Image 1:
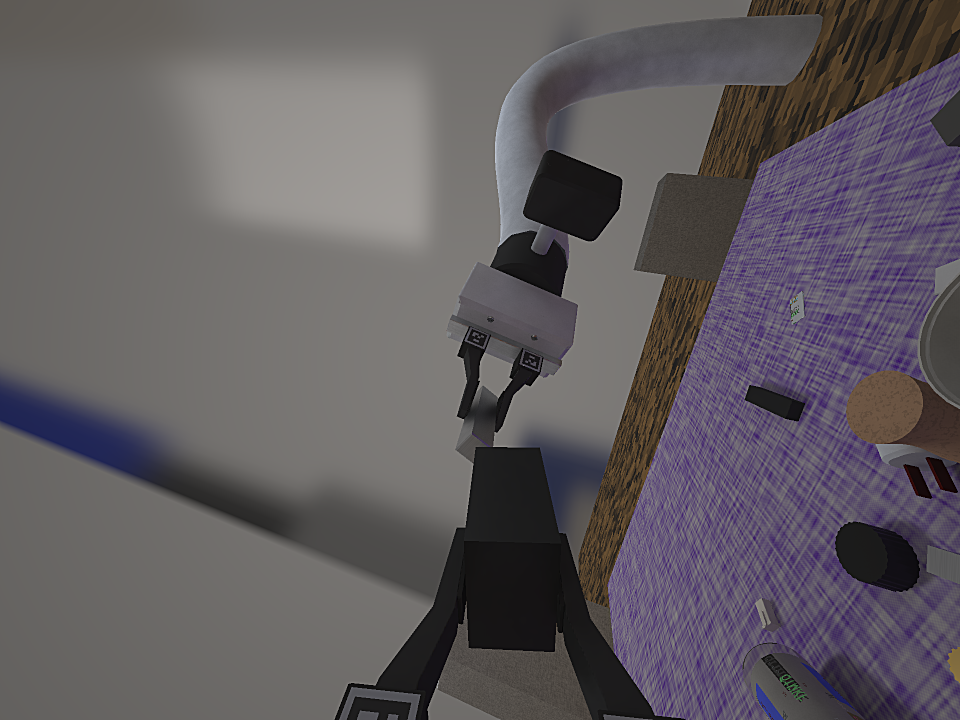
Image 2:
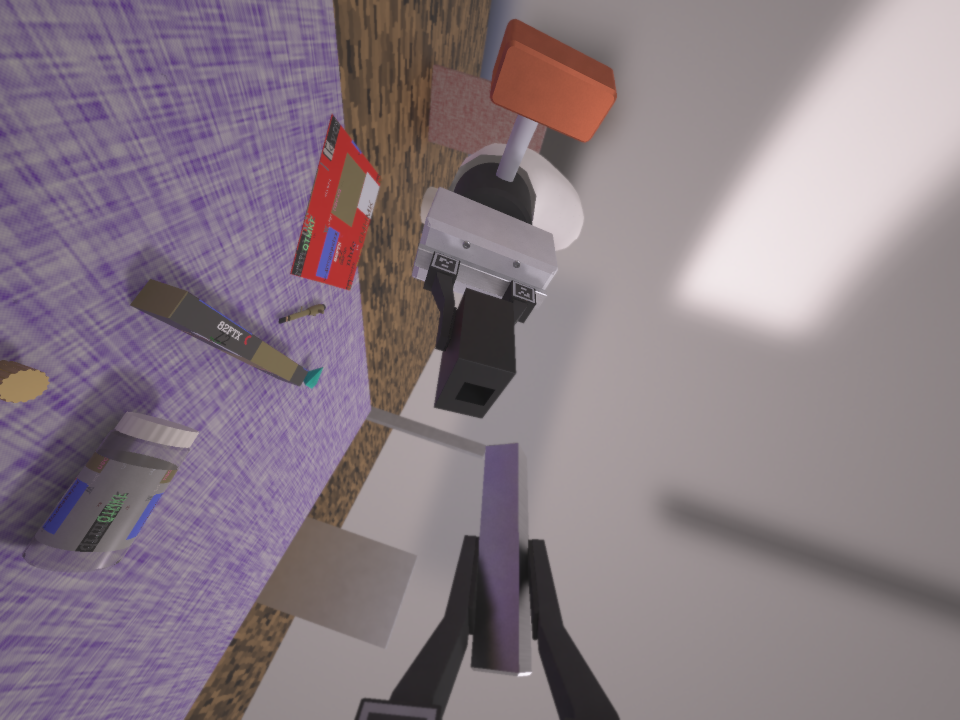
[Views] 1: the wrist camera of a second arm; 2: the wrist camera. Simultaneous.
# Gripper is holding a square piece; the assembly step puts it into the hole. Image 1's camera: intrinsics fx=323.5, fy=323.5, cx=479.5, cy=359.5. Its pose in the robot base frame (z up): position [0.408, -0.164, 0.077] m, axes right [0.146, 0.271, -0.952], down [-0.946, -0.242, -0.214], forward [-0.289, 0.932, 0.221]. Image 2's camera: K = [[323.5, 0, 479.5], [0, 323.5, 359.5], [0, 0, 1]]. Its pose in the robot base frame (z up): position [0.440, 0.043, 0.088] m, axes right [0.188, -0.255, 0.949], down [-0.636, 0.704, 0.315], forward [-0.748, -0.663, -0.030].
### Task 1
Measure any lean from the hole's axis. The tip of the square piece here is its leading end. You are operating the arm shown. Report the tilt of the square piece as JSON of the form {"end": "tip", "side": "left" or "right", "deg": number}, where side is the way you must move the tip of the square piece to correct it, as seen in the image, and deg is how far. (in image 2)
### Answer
{"end": "tip", "side": "left", "deg": 2.0}

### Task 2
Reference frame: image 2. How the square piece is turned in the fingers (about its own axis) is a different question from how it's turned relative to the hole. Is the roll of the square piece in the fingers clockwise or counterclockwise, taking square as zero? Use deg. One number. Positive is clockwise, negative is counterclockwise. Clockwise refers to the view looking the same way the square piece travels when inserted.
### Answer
-17.4

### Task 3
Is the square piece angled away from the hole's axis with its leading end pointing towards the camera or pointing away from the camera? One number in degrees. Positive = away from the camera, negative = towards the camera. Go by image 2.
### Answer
0.7

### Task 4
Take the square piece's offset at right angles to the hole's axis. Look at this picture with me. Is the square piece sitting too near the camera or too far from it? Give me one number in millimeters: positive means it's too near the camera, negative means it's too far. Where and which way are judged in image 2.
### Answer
-1.8 mm

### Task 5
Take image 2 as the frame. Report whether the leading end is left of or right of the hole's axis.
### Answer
Right

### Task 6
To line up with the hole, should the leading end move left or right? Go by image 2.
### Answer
Left

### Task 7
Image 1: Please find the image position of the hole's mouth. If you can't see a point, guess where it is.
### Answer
[502, 491]

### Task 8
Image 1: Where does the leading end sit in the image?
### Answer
[473, 449]

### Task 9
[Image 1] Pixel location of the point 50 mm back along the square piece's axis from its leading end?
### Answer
[482, 408]

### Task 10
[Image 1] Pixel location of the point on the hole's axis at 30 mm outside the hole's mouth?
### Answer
[502, 453]

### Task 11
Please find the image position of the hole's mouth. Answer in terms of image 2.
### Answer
[474, 394]

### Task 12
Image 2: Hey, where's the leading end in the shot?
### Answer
[506, 450]

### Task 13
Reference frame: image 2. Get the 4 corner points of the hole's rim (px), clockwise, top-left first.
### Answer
[464, 381], [495, 389], [483, 406], [454, 399]

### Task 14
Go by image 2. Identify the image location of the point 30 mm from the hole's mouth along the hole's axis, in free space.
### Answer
[470, 455]

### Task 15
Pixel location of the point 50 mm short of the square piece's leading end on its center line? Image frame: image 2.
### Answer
[503, 597]

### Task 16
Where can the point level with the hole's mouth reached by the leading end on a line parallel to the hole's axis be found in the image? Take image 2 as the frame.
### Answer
[506, 397]

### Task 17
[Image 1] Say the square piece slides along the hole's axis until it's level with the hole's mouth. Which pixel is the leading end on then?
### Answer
[469, 484]

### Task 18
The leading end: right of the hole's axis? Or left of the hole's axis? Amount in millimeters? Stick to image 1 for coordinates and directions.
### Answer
Left, 14.6 mm

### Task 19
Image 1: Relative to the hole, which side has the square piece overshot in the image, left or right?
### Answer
Left
